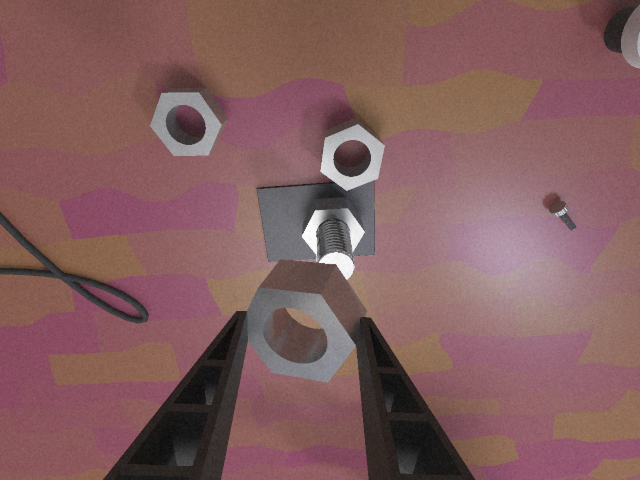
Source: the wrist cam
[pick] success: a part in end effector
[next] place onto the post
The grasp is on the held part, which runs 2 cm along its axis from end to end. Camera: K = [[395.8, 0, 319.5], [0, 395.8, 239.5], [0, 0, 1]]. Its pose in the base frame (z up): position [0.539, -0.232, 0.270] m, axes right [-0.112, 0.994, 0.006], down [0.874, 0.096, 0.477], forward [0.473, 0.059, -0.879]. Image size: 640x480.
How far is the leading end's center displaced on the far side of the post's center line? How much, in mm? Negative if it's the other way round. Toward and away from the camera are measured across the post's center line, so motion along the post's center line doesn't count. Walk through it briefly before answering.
Leading end at [311, 303], post at [335, 268]
Gap along the axis ≈ 76.5 mm
Pushed straight on, it lands at [313, 220]
Its miss has a component of 48.5 px nearer to the camera
Scale that way ≈ 1.49 px/mm
Offset = 48.5 / 1.49 = 32.6 mm
Answer: -32.6
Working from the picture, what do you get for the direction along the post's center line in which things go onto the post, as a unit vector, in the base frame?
[0.00, 0.00, -1.00]
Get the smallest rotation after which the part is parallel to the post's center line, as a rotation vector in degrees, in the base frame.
[-17, 0, 0]
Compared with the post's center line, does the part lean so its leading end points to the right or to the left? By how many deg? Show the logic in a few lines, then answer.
Leading end at [311, 303]
20 mm back along its center line: [294, 335]
If it were straight, that would be at [311, 338]
The difference has a component of 16.6 px to the left
At about 2.83 px/mm, that's 16.6 / 2.83 = 5.9 mm
Its rear end leans asin(5.9 / 20) = 17° that way, so its leading end points to the right
Answer: 17° right
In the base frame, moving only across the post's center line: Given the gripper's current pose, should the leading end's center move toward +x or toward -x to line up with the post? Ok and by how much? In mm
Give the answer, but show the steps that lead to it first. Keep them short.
Move to the right ≈ 12.1 mm, along [-0.15, 0.99, 0.00]
Move further from the camera ≈ 32.6 mm, along [0.99, 0.15, 0.00]
x: 12.1 × -0.15 + 32.6 × 0.99 = 30.5 mm
Answer: 30.5 mm +x
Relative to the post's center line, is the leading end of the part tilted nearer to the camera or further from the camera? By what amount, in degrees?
2° further
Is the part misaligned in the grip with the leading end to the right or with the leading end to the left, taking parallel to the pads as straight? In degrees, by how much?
17° right
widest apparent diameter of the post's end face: 36 px
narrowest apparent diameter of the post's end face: 30 px
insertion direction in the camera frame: [-0.01, -0.48, 0.88]
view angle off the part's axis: 40°
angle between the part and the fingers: 17°
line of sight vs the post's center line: 33°
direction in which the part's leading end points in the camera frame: [0.29, -0.43, 0.85]
